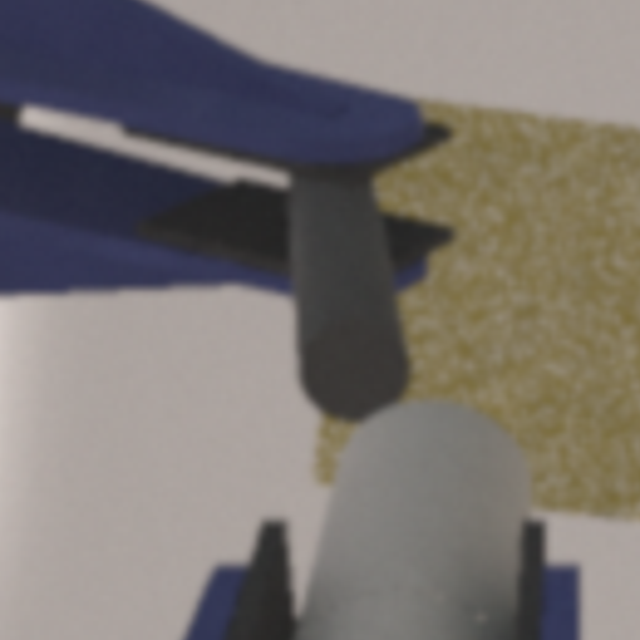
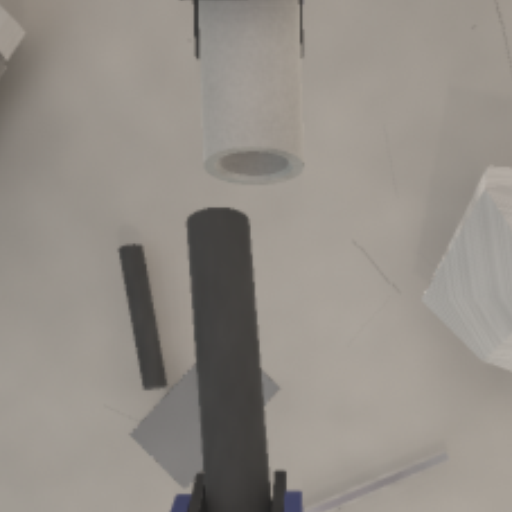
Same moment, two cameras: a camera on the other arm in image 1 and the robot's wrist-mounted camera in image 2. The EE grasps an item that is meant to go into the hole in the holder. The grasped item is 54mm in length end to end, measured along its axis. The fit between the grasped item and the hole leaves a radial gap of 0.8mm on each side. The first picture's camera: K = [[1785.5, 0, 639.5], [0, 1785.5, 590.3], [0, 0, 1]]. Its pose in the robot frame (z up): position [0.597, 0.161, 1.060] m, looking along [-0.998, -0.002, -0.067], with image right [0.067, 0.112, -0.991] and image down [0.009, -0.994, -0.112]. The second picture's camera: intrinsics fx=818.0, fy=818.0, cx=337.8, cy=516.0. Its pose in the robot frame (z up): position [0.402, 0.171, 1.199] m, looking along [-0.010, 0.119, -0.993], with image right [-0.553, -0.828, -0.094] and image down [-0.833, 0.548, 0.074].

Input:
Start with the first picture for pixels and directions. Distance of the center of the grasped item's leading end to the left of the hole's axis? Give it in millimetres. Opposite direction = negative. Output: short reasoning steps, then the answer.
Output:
Tip at x=354, y=371, hole at x=434, y=488
Gap along the axis ≈ 10.7 mm
Pushed straight in, it lands at x=339, y=430
Its miss has a component of 103.6 px to the left
Scale that way ≈ 12.82 px/mm
Offset = 103.6 / 12.82 = 8.1 mm
Answer: 8.1
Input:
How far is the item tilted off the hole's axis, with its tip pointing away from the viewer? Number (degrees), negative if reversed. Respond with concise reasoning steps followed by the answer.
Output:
Tip at x=354, y=371
50 mm back along its center line: x=332, y=195
If it were straight, that would be at x=406, y=167
The difference has a component of 41.0 px away from the viewer
At about 8.92 px/mm, that's 41.0 / 8.92 = 4.6 mm
Its back end leans asin(4.6 / 50) = 5° that way, so its tip points toward the viewer
Answer: -5
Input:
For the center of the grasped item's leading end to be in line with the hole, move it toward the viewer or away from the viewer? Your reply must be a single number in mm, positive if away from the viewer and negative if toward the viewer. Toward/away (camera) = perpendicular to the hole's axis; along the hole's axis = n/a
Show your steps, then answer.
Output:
The first picture: tip at x=354, y=371, hole at x=434, y=488
The second picture: tip at x=218, y=222, hole at x=254, y=167
Let g be the gap along the axis, d the offset away from the first picture's camera, and s the offset to the right in the first picture
s ≈ -8.1 mm
In the first picture it looks 8.6 mm out along the axis: 0.49 g - 0.87 d - 0.05 s = 8.6
In the second picture it looks 7.7 mm out along the axis: 0.94 g - 0.1 d + 0.34 s = 7.7
Solving: g = 10.8 mm, d = -3.4 mm
Answer: 3.4
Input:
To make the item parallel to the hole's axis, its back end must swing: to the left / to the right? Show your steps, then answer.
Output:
Tip at x=354, y=371
50 mm back along its center line: x=332, y=195
If it were straight, that would be at x=406, y=167
The difference has a component of 67.5 px to the left
At about 9.52 px/mm, that's 67.5 / 9.52 = 7.1 mm
Its back end leans asin(7.1 / 50) = 8° that way, so its tip points to the right
Answer: right
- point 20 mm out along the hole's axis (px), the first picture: x=450, y=378
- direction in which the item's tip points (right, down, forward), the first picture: [0.18, 0.48, -0.86]
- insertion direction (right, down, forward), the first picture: [0.02, 0.54, -0.84]
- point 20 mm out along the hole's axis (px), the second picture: x=258, y=295
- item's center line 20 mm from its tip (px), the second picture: x=227, y=352
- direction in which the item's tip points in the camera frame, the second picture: [-0.09, -0.99, 0.11]
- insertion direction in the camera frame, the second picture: [-0.03, -1.00, -0.04]
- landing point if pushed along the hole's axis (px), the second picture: x=215, y=149
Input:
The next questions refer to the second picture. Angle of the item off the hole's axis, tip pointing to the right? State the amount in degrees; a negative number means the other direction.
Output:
-2
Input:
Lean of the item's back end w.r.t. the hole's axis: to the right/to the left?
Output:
right
